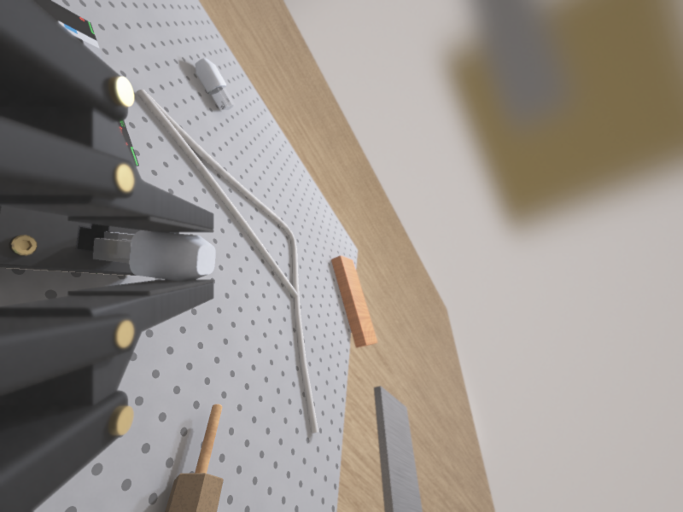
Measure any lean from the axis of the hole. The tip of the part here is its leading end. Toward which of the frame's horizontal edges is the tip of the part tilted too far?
Toward the top edge

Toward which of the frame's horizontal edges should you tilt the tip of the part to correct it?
Toward the bottom edge

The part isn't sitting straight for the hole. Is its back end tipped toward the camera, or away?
Away

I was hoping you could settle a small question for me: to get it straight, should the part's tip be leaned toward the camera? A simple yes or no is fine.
No

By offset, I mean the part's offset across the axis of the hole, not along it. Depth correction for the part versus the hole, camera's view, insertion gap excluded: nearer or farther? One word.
nearer

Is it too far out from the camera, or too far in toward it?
Too far out from the camera, 2 mm.

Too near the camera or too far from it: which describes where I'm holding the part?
Too far from it.

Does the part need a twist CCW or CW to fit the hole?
It needs a 6° twist CW.

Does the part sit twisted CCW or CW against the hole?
It sits twisted 6° CCW.

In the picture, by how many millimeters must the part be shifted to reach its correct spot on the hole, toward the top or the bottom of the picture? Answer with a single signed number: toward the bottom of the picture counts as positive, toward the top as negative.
-3 mm
